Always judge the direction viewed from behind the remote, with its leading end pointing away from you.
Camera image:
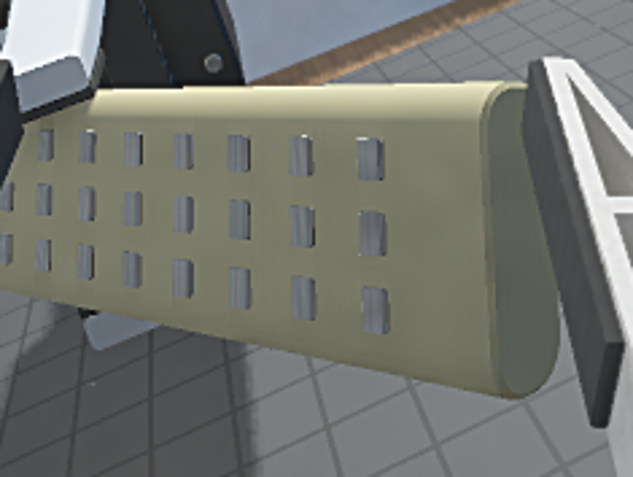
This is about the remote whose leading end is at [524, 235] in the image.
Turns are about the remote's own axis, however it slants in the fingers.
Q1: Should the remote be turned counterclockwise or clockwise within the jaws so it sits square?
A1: Clockwise
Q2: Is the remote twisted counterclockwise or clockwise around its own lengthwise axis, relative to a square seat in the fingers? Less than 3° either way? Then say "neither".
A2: Counterclockwise
